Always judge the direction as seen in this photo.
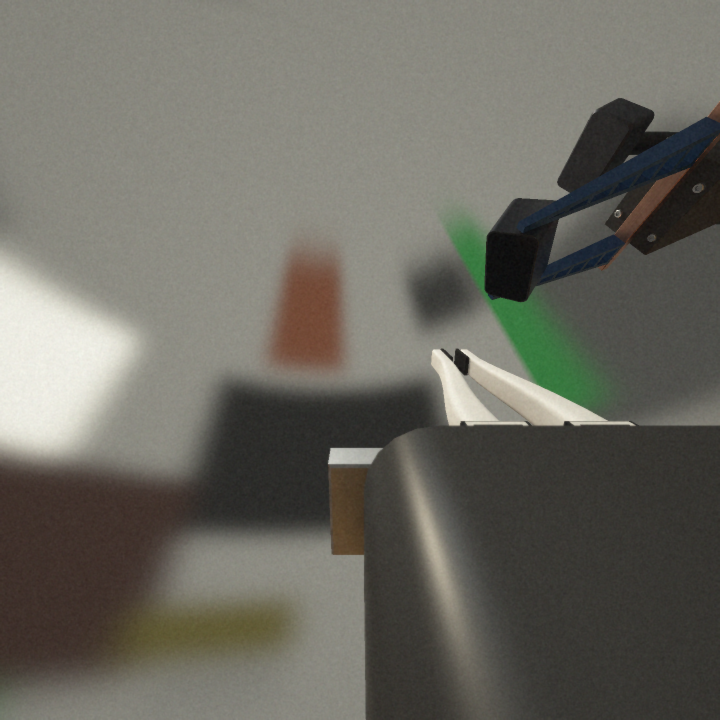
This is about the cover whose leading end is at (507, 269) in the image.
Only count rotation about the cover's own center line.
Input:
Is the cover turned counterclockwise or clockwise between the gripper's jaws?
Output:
counterclockwise
